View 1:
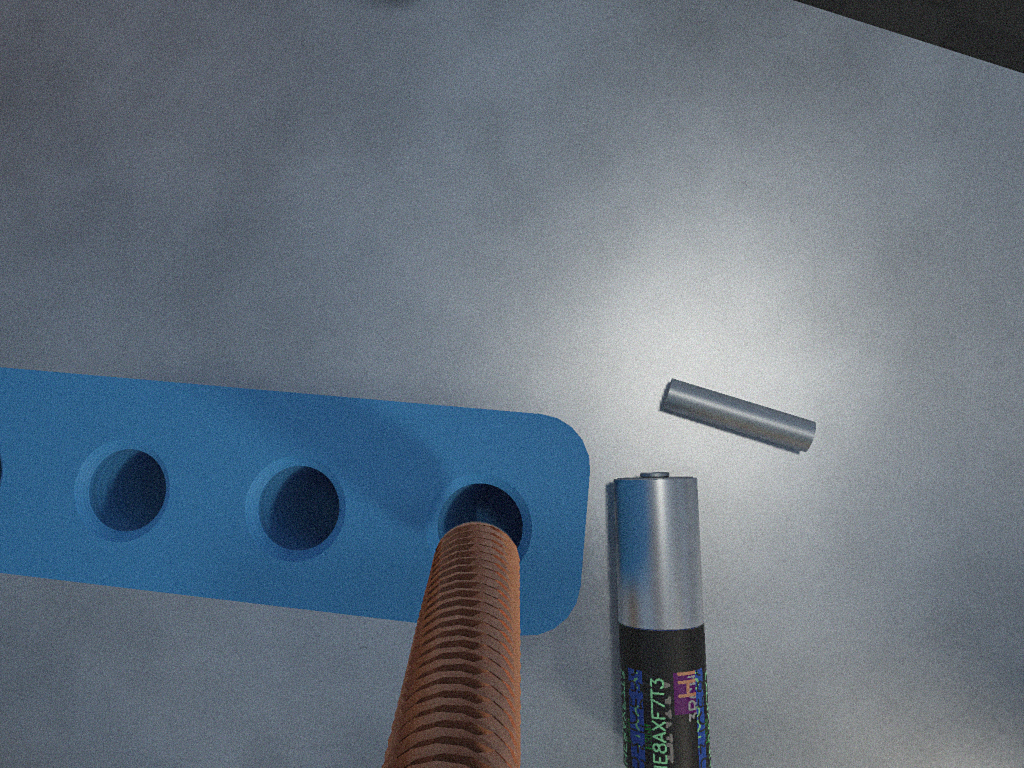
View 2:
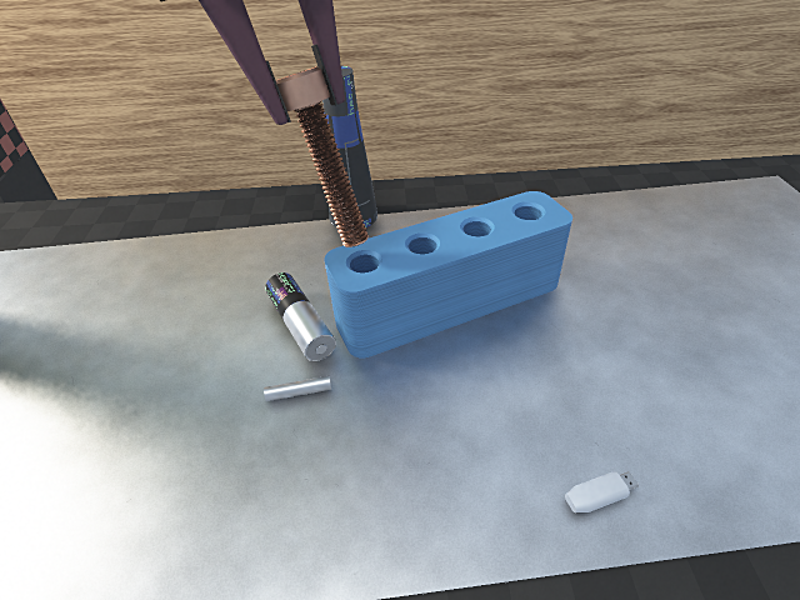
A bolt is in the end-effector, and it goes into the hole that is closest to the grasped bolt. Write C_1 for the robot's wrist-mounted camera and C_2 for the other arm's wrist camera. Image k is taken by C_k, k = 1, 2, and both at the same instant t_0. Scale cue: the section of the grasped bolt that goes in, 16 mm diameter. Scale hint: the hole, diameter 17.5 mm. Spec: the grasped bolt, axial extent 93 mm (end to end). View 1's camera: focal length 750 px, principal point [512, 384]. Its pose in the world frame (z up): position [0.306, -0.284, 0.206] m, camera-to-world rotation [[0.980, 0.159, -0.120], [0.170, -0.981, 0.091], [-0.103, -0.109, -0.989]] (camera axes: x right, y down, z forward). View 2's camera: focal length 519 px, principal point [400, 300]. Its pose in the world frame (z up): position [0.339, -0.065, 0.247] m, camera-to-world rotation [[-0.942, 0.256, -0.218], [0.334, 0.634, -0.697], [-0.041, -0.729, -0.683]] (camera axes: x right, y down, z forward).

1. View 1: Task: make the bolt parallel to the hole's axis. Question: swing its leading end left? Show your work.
Leading end at [476, 559]
50 mm back along its center line: [454, 754]
If it were straight, that would be at [412, 611]
The difference has a component of 37.5 px right
At about 8.37 px/mm, that's 37.5 / 8.37 = 4.5 mm
Its rear end leans asin(4.5 / 50) = 5° that way, so its leading end points left
So: No

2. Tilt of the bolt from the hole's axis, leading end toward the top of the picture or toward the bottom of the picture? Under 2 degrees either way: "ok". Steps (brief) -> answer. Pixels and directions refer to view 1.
Leading end at [476, 559]
50 mm back along its center line: [454, 754]
If it were straight, that would be at [412, 611]
The difference has a component of 149.9 px toward the bottom of the picture
At about 8.82 px/mm, that's 149.9 / 8.82 = 17.0 mm
Its rear end leans asin(17.0 / 50) = 20° that way, so its leading end points toward the top of the picture
So: Up

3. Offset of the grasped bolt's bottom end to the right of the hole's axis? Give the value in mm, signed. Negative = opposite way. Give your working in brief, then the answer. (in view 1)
Leading end at [476, 559], hole at [478, 527]
Gap along the axis ≈ 11.8 mm
Pushed straight in, it lands at [485, 552]
Its miss has a component of 7.3 px right
Scale that way ≈ 4.98 px/mm
Offset = 7.3 / 4.98 = 1.5 mm
So: +1.5

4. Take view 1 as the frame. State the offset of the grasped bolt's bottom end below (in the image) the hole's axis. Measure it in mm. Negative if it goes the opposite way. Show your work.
Leading end at [476, 559], hole at [478, 527]
Gap along the axis ≈ 11.8 mm
Pushed straight in, it lands at [485, 552]
Its miss has a component of 24.4 px toward the bottom of the picture
Scale that way ≈ 5.11 px/mm
Offset = 24.4 / 5.11 = 4.8 mm
So: +4.8
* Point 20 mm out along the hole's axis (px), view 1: [461, 536]
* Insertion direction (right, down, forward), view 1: [0.10, 0.11, 0.99]
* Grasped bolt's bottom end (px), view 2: [356, 241]
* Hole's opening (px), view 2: [364, 261]
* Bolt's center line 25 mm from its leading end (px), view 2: [342, 201]
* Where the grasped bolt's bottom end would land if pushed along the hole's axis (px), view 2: [358, 257]
